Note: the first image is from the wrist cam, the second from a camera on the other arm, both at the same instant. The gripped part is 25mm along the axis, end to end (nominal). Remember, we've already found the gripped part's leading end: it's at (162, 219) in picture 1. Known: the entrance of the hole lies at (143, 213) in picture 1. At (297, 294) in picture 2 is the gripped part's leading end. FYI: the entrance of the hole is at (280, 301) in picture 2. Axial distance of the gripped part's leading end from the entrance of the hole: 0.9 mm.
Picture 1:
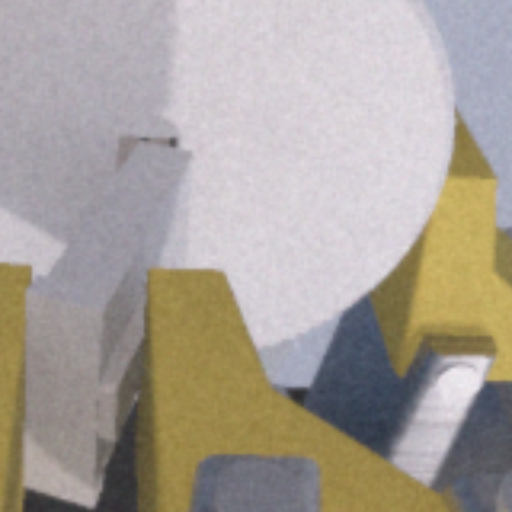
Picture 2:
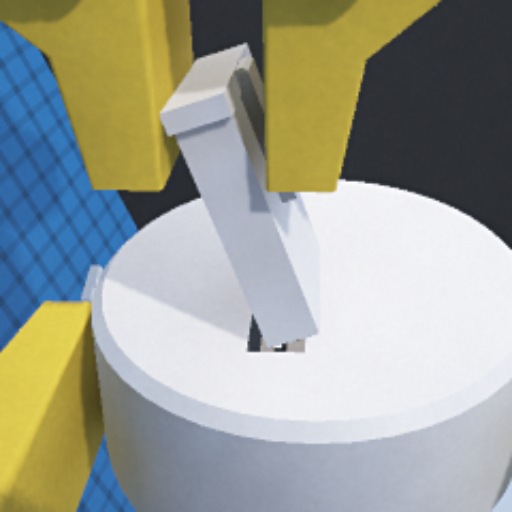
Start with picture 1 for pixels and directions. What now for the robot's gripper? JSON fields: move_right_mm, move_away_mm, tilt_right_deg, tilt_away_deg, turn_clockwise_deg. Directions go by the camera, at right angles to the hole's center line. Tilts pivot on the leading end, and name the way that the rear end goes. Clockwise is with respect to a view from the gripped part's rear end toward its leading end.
{"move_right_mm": -1.7, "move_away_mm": -0.2, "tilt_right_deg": 19, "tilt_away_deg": 2, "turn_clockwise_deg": 0}
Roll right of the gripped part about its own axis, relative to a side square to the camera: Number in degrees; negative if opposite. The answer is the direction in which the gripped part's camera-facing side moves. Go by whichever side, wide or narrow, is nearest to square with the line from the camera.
-21
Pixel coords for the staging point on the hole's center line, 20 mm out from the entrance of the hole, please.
(150, 364)
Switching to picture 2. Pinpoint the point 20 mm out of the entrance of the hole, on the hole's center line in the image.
(278, 117)
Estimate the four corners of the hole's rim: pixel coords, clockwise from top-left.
(261, 259), (308, 260), (304, 352), (246, 352)
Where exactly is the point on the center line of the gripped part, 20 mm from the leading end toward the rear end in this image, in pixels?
(226, 119)
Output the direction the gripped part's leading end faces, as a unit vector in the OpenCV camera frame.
[0.31, 0.89, 0.33]
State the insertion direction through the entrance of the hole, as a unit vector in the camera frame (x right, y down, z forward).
[-0.02, 0.94, 0.34]
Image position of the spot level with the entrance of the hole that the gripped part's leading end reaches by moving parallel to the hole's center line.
(297, 301)
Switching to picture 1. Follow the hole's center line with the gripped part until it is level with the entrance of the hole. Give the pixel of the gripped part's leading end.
(162, 214)
